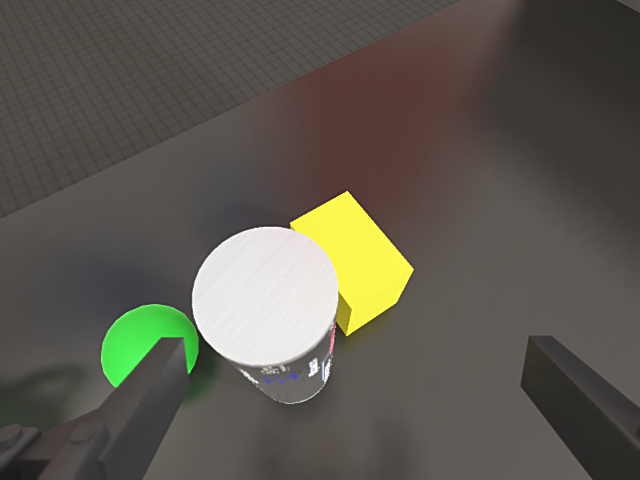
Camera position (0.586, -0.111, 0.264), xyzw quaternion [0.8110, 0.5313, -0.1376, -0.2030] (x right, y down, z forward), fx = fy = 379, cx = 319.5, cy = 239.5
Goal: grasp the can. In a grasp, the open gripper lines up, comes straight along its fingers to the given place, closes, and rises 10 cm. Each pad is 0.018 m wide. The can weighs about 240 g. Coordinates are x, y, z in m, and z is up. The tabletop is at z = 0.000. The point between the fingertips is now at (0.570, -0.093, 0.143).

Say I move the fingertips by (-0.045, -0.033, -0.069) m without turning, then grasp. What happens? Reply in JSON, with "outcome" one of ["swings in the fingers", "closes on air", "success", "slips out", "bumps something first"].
{"outcome": "success"}
